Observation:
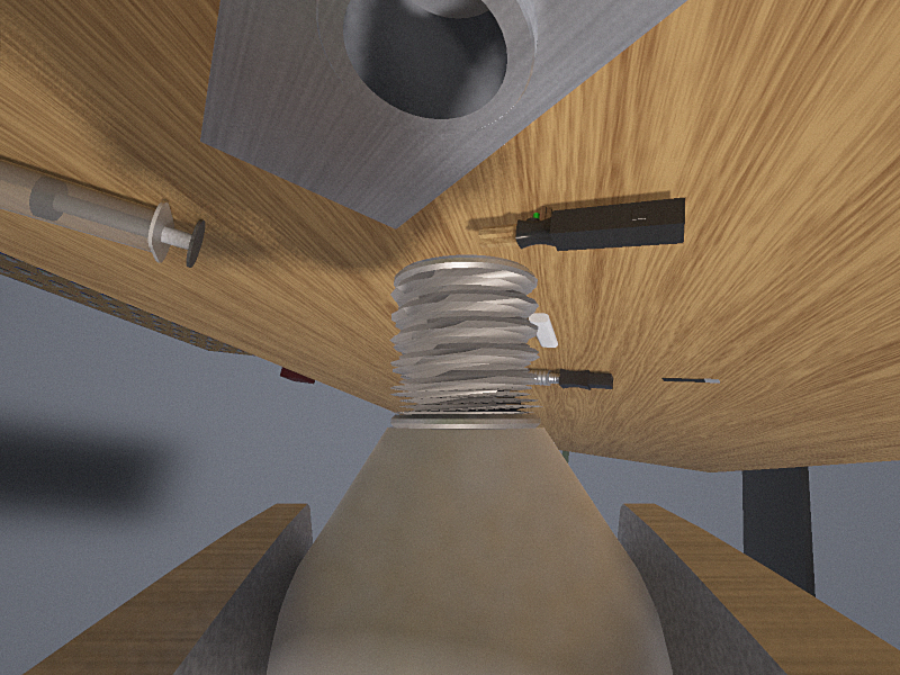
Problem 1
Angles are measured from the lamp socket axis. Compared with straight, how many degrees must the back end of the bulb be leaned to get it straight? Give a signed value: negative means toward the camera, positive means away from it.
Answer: -4.2°
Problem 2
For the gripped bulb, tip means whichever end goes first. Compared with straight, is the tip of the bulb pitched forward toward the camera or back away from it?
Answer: The tip is pitched forward toward the camera.
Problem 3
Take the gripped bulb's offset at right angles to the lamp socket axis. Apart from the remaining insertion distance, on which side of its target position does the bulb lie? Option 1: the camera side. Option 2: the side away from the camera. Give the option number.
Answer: 2
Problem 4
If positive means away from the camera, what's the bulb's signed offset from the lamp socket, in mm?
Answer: +13.4 mm
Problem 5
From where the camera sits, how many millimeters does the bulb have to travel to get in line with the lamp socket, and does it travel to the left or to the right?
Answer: 13.7 mm, to the left
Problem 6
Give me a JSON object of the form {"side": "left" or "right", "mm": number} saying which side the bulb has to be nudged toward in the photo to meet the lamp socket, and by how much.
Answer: {"side": "left", "mm": 13.7}
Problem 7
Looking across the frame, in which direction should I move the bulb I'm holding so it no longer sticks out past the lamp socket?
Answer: To the left.
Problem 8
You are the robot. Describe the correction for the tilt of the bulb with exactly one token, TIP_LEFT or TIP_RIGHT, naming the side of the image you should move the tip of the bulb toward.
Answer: TIP_RIGHT
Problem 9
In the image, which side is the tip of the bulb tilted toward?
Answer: Left
